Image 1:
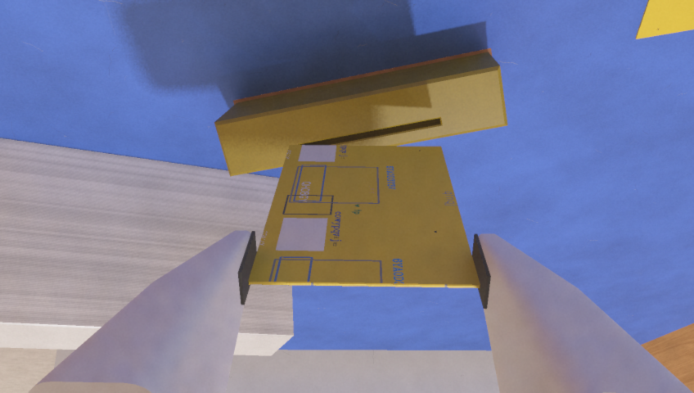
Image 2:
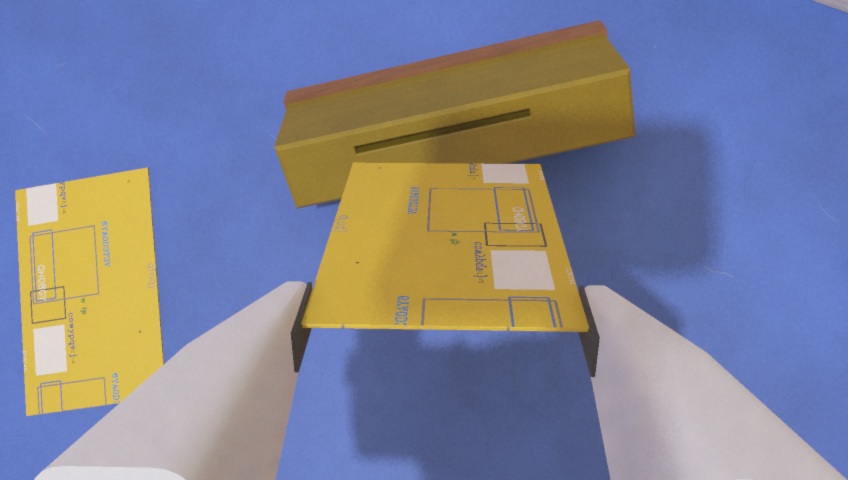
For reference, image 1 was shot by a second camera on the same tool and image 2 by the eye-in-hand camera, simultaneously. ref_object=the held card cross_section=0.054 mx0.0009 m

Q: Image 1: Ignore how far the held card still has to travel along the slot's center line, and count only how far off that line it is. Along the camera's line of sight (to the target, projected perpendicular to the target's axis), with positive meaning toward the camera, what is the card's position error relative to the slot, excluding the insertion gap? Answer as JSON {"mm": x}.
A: {"mm": 1.1}
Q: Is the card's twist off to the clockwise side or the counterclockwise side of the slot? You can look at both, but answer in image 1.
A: clockwise
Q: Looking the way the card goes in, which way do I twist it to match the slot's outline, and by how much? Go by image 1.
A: Counterclockwise, 12°
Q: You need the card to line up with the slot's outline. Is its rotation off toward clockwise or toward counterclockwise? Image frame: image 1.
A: It's off toward clockwise.
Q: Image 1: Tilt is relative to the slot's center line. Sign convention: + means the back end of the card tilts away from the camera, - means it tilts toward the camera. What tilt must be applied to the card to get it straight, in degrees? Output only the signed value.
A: -5
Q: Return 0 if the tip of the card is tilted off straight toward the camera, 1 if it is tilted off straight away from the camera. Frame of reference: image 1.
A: 0
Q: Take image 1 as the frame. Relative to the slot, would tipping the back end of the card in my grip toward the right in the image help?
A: No
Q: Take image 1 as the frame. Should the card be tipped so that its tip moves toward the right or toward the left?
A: Its tip should move toward the right.
